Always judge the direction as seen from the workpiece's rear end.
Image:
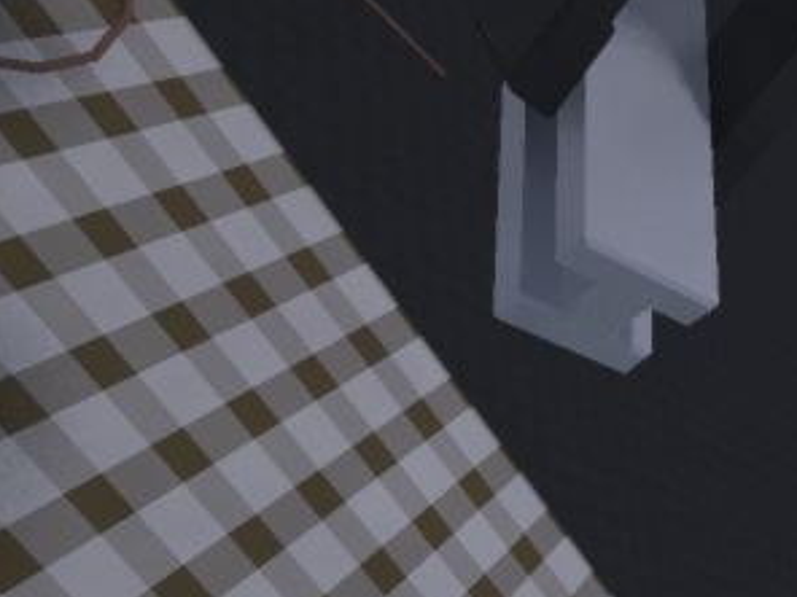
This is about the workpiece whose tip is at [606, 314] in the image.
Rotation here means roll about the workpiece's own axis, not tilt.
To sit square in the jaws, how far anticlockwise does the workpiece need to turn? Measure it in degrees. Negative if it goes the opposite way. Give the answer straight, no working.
+6
